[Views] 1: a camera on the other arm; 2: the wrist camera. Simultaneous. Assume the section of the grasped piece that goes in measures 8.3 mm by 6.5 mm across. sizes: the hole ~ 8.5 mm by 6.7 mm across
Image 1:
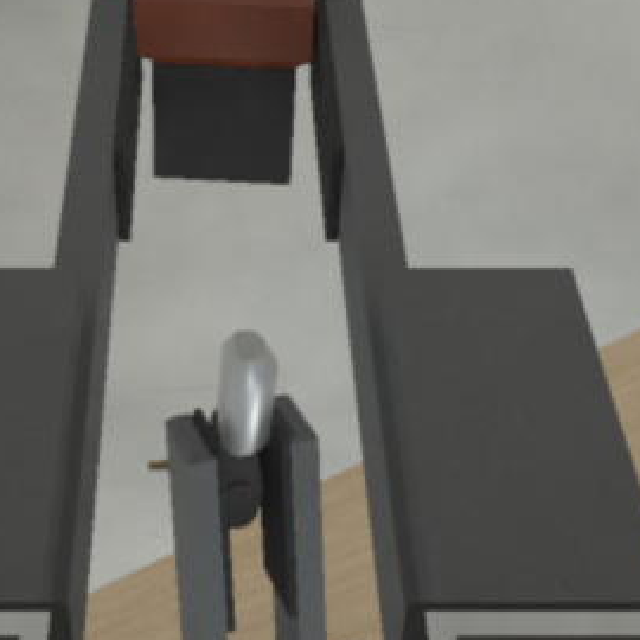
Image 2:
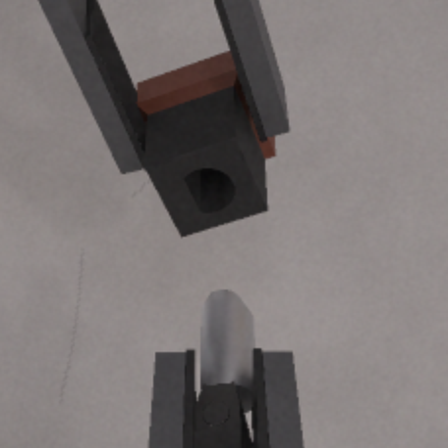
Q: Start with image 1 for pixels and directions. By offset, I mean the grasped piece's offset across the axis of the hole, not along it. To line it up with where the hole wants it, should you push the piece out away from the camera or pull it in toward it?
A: Push out

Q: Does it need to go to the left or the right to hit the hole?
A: left

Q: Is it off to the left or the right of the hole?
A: right

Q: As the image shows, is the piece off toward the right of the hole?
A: Yes

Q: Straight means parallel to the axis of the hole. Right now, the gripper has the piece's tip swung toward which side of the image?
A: Right

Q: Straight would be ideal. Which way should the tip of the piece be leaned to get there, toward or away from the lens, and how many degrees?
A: Away from the lens, 9°
